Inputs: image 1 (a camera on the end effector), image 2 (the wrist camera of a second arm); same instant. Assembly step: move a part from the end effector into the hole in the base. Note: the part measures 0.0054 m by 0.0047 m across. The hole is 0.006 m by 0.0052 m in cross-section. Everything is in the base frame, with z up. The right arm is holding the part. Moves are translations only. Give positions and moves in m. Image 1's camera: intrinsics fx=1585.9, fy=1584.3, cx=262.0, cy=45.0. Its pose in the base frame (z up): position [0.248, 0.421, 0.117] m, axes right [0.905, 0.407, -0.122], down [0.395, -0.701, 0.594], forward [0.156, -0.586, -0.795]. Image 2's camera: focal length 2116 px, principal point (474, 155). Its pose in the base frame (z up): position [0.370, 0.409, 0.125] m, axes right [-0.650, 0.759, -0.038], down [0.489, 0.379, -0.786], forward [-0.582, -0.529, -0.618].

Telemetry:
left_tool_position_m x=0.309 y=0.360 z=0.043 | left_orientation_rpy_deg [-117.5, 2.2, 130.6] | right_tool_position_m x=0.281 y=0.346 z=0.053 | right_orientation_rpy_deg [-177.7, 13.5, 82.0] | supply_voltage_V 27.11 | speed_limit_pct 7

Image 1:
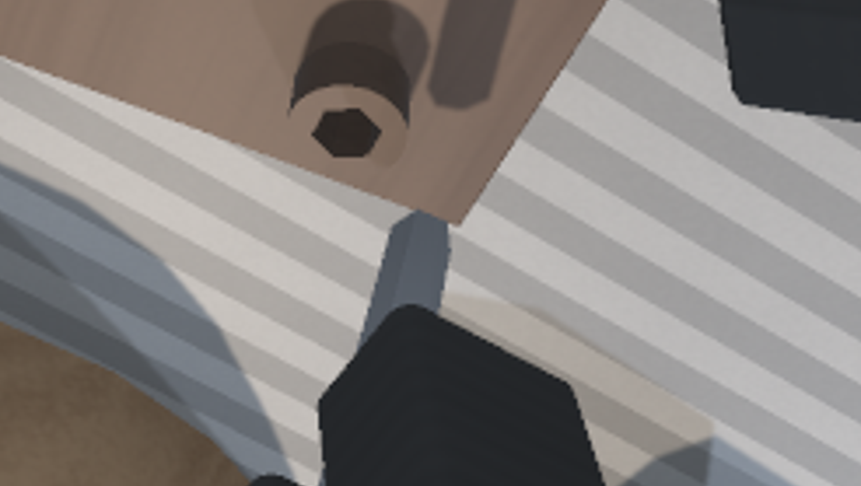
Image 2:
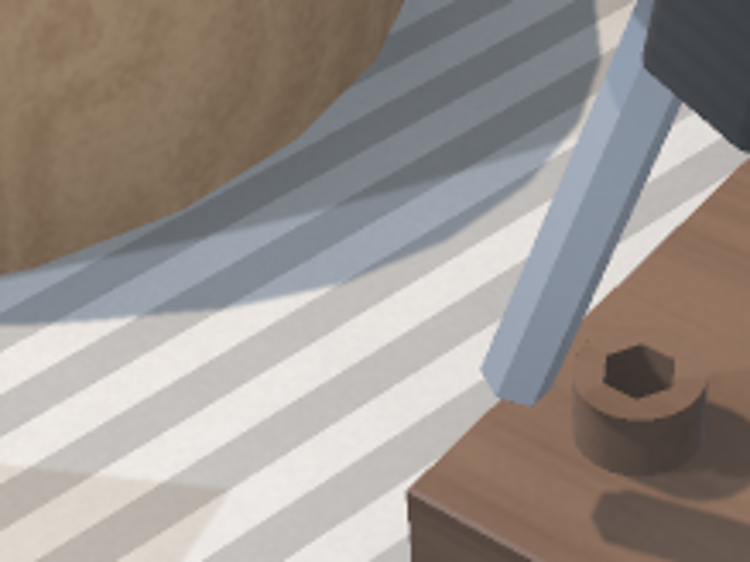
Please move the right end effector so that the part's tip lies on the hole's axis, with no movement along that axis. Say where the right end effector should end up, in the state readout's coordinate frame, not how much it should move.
x=0.272 y=0.350 z=0.053
